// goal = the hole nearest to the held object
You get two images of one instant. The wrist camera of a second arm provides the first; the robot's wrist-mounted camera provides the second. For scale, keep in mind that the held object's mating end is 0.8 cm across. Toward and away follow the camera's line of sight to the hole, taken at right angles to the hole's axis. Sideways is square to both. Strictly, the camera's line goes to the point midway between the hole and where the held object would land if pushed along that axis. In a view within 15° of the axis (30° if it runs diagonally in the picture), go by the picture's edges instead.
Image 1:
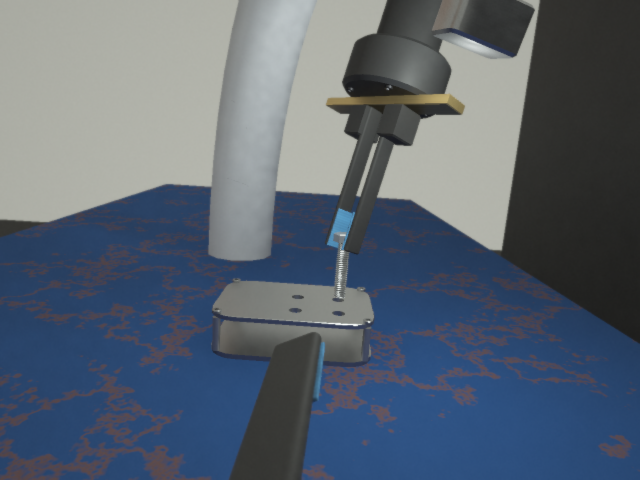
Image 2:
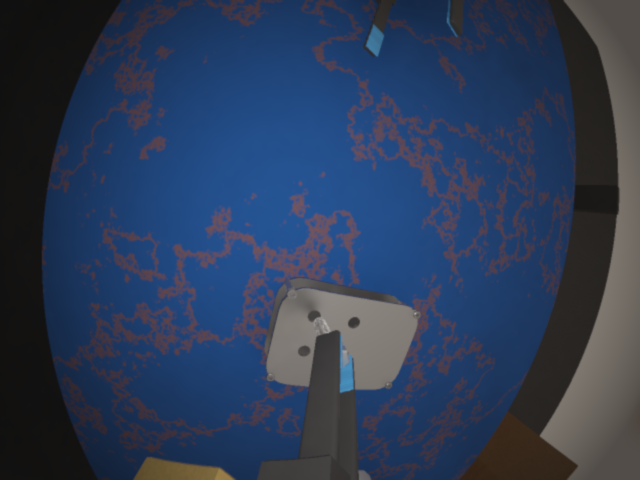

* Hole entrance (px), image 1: [338, 313]
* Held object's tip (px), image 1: [339, 296]
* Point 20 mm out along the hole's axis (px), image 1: [340, 284]
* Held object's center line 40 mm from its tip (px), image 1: [344, 237]
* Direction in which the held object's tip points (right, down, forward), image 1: [-0.08, 0.98, 0.17]
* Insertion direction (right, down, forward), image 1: [-0.07, 0.98, 0.21]
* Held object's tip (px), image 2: [319, 322]
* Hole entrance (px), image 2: [314, 316]
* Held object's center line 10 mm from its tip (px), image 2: [322, 330]
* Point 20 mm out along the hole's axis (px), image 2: [321, 329]
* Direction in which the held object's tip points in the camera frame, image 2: [-0.20, -0.15, 0.97]
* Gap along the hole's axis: 12 mm
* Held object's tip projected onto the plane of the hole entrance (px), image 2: [315, 315]
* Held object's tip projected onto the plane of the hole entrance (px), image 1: [337, 313]
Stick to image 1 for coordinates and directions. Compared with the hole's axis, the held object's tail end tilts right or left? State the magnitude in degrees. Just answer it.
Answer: Right, 1°
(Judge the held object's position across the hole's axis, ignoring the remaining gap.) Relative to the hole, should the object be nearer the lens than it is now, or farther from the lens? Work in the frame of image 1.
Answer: Farther
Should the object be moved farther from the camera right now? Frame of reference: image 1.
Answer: Yes
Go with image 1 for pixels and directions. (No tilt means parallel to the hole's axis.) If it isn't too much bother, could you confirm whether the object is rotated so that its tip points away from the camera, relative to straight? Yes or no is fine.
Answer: No
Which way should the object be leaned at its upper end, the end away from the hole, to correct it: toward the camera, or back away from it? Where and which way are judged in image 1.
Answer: Toward the camera
